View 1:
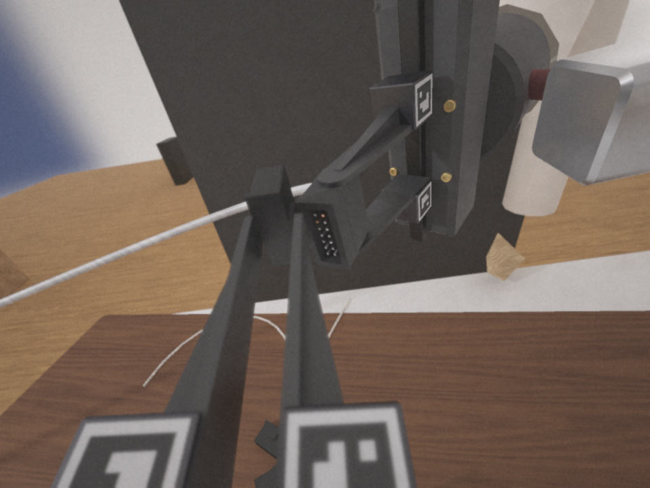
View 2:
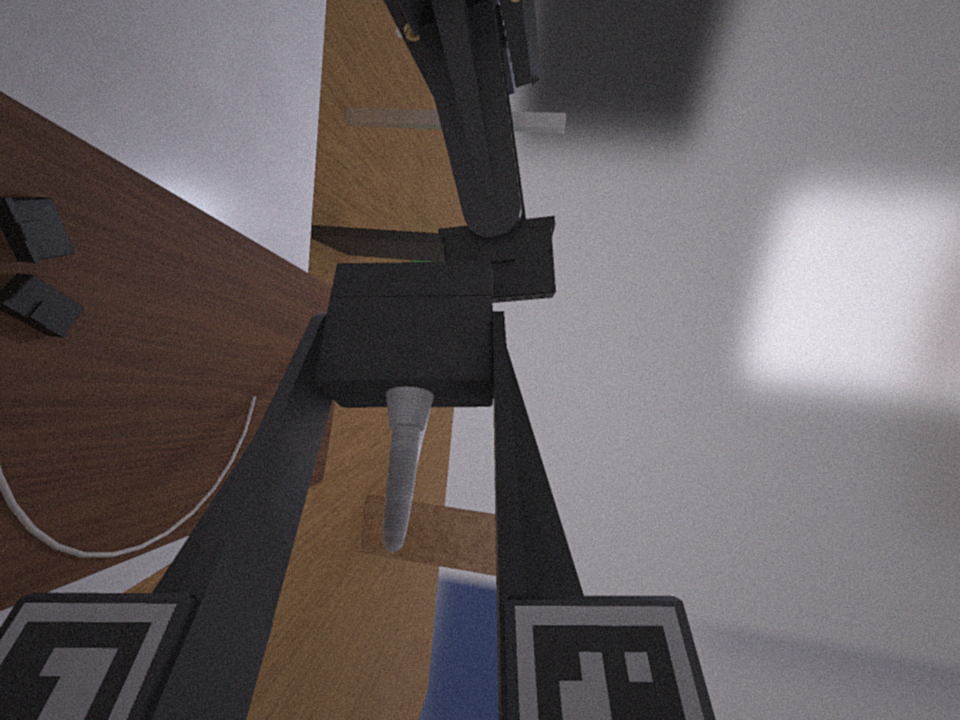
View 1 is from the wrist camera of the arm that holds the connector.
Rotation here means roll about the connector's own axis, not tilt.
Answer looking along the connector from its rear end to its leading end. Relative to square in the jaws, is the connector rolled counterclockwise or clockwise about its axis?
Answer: counterclockwise

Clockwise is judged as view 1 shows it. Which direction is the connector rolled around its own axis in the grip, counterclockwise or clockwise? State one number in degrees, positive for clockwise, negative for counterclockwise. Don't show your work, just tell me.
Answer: -6

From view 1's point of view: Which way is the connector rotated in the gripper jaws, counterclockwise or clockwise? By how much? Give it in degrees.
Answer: counterclockwise, 6 degrees
